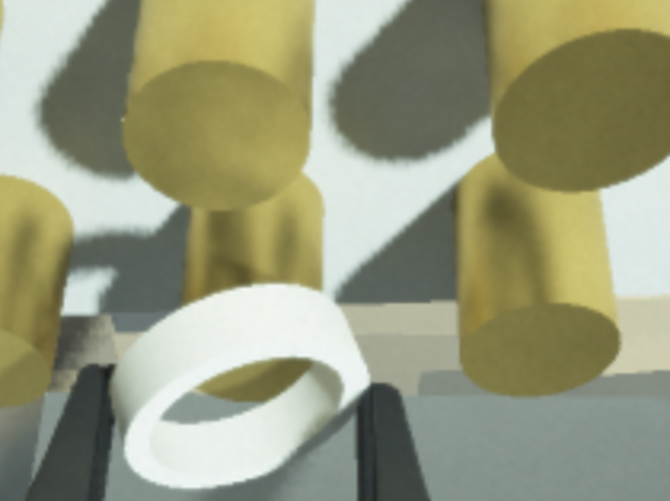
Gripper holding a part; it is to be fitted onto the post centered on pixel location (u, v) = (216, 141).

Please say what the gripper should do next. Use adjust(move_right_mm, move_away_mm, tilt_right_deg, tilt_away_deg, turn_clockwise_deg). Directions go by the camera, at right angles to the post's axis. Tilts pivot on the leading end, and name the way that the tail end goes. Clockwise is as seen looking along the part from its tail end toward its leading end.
adjust(-3.7, -29.4, -20, -1, 0)
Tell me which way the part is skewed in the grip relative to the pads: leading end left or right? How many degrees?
left, 20°
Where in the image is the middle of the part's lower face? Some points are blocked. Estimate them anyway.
(228, 366)
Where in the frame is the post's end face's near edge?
(221, 60)
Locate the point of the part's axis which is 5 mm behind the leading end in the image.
(238, 396)
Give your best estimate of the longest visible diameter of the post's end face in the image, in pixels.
189 px
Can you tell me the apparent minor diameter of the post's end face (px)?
149 px
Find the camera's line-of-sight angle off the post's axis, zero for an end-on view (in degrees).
42°
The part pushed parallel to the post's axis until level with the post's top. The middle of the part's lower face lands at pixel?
(232, 305)
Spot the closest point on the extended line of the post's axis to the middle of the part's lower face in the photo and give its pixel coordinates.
(210, 209)
